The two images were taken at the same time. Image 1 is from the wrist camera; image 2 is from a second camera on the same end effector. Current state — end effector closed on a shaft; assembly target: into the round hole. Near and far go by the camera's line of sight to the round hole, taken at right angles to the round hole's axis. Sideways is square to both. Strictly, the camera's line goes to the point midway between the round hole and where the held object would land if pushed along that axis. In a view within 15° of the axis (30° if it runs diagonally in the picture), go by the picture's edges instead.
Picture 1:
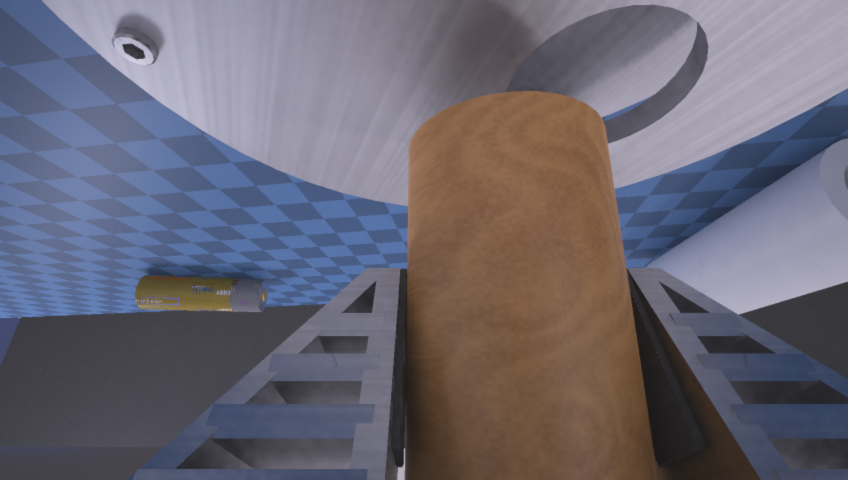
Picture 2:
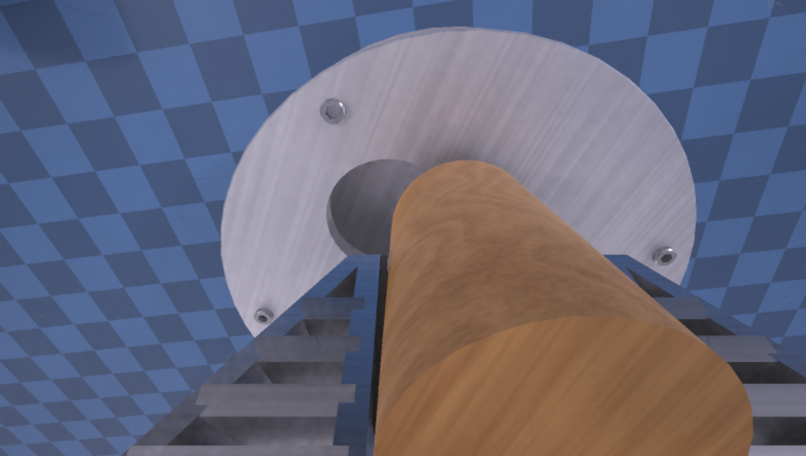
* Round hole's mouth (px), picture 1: (597, 93)
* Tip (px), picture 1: (502, 151)
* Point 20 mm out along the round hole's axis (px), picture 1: (622, 193)
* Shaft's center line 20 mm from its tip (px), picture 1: (509, 268)
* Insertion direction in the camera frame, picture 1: [-0.01, -0.92, 0.40]
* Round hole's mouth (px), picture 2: (389, 219)
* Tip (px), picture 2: (462, 230)
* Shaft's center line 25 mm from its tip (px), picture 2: (485, 289)
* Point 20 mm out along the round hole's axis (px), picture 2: (385, 266)
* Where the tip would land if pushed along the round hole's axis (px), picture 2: (456, 210)
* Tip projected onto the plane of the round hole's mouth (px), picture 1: (497, 105)
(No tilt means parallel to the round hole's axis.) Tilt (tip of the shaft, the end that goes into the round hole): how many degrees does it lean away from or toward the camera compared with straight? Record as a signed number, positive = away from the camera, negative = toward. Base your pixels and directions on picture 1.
-7°
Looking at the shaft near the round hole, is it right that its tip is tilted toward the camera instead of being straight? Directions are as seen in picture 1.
Yes
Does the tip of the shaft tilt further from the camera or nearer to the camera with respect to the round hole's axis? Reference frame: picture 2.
Further
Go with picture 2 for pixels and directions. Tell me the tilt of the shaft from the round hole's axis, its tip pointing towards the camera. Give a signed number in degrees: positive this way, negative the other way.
-8
